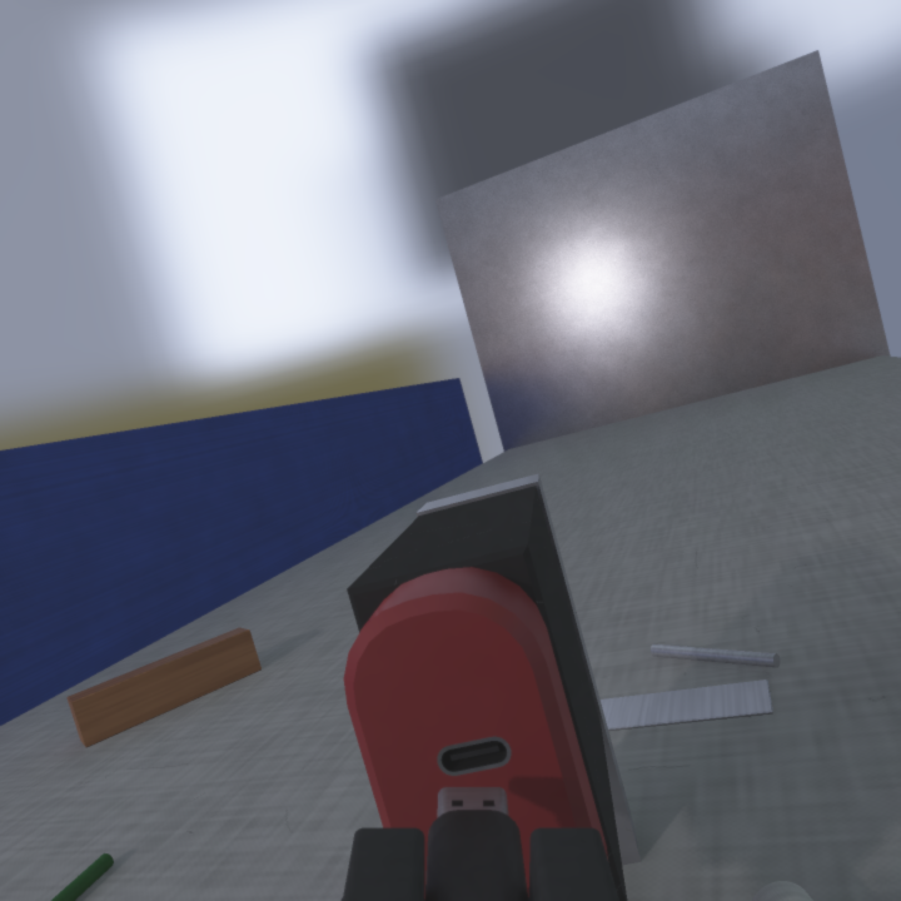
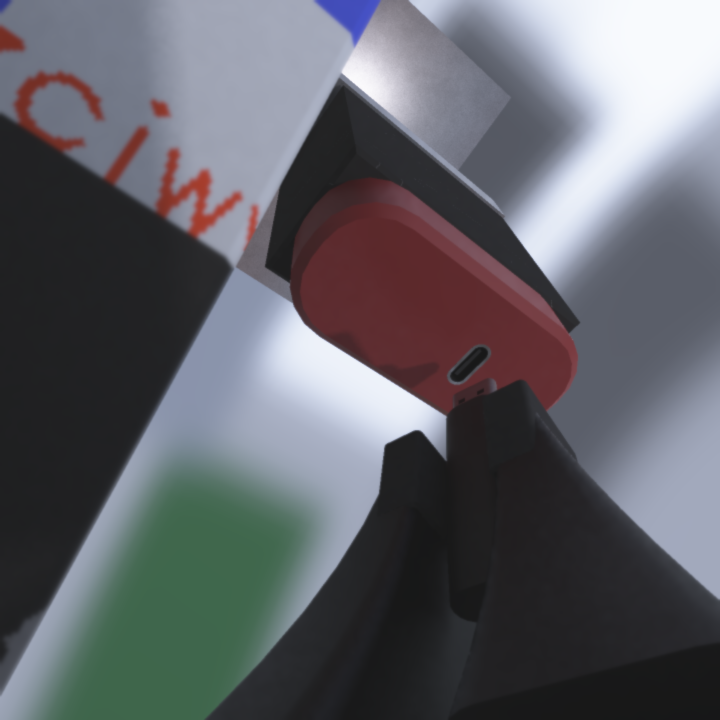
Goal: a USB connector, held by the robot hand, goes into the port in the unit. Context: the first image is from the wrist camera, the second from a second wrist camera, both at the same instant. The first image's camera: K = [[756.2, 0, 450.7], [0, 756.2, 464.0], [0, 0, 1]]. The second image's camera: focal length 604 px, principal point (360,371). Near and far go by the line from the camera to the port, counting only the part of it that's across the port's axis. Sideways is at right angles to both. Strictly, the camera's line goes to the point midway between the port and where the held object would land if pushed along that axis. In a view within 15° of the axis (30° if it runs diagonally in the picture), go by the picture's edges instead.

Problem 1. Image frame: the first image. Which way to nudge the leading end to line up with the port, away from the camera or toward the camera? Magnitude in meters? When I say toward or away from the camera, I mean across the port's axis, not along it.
0.0004 m toward
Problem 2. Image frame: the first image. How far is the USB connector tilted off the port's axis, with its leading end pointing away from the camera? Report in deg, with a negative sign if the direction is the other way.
-5
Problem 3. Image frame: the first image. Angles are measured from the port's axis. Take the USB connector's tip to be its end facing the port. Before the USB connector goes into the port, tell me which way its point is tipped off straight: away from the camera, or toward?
Toward
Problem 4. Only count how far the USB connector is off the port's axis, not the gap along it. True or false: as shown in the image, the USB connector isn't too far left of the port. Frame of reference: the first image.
True
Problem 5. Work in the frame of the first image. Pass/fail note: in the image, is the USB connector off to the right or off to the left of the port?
Off to the right
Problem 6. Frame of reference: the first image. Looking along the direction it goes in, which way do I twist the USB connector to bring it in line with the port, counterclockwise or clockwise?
Twist it 16° counterclockwise.
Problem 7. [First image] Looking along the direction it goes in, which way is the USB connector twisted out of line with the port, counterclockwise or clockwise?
It's twisted 16° clockwise out of line.
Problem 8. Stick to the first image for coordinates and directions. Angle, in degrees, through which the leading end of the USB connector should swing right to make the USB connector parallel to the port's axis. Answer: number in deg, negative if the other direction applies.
8
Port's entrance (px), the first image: (474,756)
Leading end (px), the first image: (472,794)
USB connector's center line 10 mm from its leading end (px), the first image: (474,853)
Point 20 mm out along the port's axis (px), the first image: (455,847)
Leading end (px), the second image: (473,390)
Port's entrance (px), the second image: (468,364)
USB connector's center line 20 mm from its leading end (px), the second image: (480,467)
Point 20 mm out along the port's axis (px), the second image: (494,432)
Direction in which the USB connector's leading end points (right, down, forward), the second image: [0.11, -0.54, 0.83]
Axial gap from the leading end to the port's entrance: 0.0084 m
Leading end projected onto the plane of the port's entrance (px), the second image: (464,364)
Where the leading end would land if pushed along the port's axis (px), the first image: (478,760)
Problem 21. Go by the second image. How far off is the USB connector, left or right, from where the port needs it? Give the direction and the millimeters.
0.7 mm left
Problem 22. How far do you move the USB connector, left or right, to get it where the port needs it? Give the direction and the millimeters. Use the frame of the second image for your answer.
0.7 mm right
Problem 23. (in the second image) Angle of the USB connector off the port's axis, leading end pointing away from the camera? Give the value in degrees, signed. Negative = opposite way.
4
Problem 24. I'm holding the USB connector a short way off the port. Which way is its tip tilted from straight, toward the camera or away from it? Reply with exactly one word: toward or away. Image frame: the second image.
away
